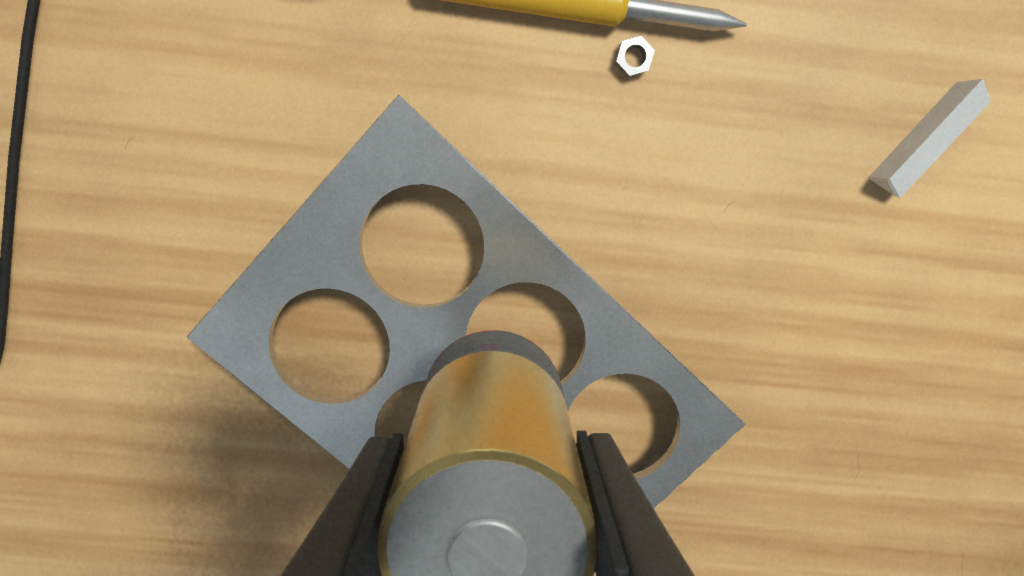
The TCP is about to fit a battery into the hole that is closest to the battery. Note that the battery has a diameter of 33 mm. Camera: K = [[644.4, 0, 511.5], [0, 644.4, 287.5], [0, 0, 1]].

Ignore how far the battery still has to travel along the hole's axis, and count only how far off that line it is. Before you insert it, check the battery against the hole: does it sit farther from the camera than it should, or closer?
Farther
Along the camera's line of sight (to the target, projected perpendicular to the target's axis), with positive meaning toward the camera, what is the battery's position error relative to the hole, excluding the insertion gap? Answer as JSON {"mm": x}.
{"mm": -2.2}
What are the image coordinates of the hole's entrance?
(525, 341)
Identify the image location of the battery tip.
(493, 395)
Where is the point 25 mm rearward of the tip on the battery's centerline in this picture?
(491, 442)
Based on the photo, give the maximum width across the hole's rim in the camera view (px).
120
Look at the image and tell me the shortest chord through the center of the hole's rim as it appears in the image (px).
114
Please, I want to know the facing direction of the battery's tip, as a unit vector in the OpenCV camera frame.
[-0.01, -0.22, 0.98]
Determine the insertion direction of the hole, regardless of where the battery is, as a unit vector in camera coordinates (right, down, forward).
[-0.02, -0.22, 0.98]
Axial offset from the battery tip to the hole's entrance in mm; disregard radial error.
35.4 mm
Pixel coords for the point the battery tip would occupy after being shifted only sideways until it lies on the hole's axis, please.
(531, 385)
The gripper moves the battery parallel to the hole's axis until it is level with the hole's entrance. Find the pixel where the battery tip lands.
(494, 349)
